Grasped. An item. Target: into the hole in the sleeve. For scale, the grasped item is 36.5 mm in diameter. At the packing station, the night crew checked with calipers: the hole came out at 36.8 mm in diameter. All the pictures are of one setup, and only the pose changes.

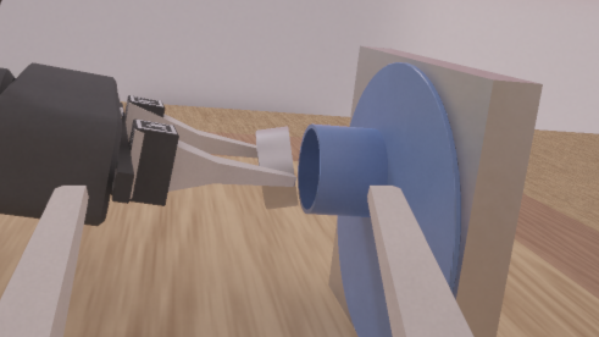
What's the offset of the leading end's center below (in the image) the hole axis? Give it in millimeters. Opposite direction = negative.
-0.9
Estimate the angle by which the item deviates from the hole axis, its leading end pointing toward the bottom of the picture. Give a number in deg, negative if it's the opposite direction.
-11
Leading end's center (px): (293, 165)
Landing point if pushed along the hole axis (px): (306, 166)

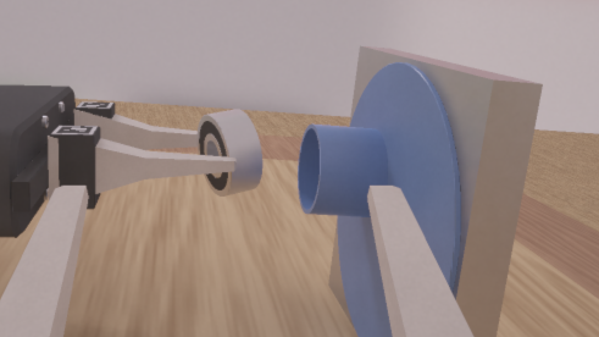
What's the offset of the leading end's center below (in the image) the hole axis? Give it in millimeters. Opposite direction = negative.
-6.7
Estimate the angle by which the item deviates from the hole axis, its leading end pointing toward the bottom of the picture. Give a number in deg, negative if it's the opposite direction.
-15
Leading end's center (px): (243, 149)
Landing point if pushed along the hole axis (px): (310, 153)

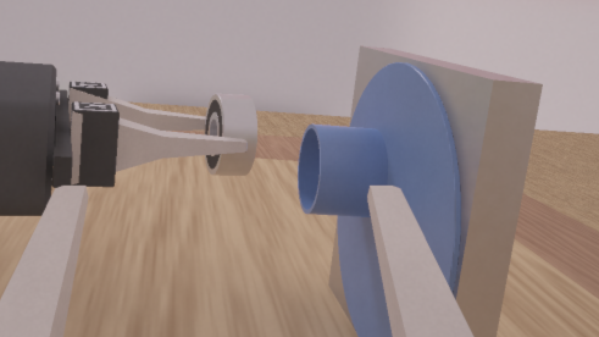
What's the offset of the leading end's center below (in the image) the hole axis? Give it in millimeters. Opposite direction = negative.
-13.1
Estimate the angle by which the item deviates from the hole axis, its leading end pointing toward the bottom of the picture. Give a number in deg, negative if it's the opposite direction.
-2
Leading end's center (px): (244, 135)
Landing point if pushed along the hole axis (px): (309, 140)

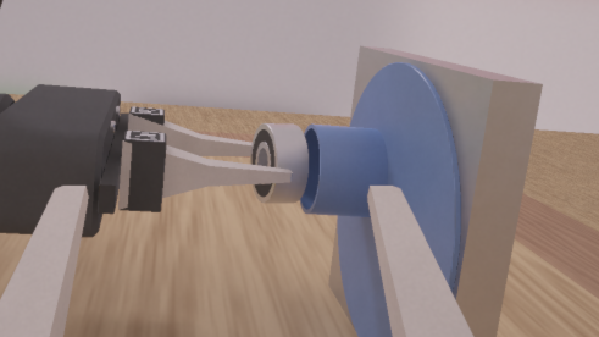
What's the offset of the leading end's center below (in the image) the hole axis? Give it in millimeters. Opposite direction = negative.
-2.0
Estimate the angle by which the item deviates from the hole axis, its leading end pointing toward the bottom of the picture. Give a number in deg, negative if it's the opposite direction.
-3
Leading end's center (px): (292, 163)
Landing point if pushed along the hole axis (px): (304, 164)

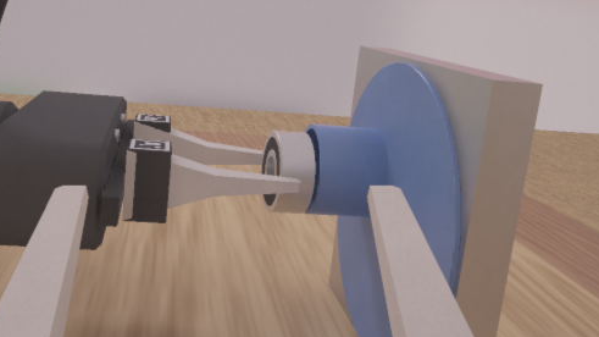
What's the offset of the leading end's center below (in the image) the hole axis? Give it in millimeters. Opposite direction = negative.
2.1
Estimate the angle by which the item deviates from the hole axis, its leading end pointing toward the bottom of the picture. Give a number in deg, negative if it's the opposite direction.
-1
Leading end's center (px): (301, 172)
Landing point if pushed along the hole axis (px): (308, 173)

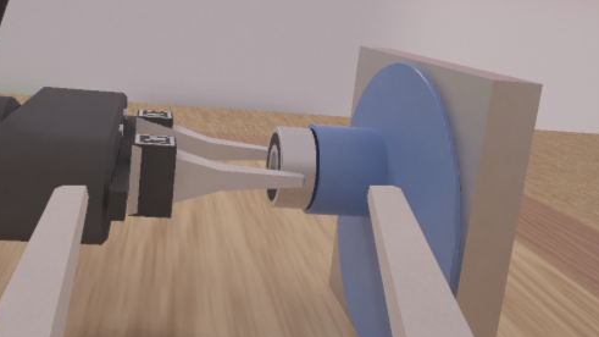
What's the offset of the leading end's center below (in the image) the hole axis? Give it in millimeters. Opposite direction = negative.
0.0
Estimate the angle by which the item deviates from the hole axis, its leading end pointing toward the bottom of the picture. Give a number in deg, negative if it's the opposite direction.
0
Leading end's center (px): (305, 168)
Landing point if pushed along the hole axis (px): (308, 168)

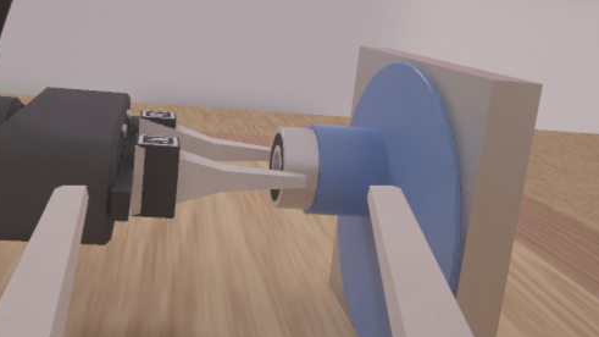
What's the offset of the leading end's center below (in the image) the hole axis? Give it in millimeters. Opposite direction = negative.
0.1
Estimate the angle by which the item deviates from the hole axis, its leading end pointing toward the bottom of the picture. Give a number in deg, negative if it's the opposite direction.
0
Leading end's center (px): (308, 169)
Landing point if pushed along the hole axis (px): (308, 169)

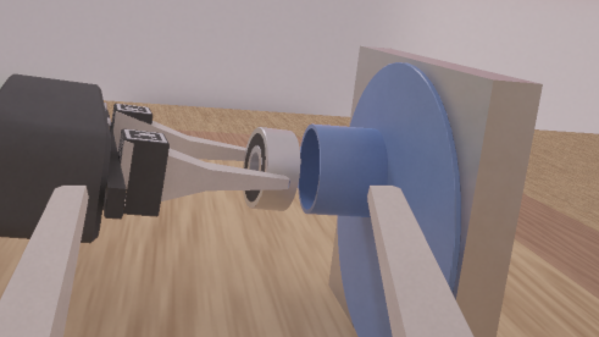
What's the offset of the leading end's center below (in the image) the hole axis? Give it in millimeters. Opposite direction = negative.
1.5
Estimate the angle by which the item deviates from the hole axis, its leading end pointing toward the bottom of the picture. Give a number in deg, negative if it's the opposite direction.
2
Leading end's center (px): (285, 170)
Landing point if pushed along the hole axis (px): (307, 172)
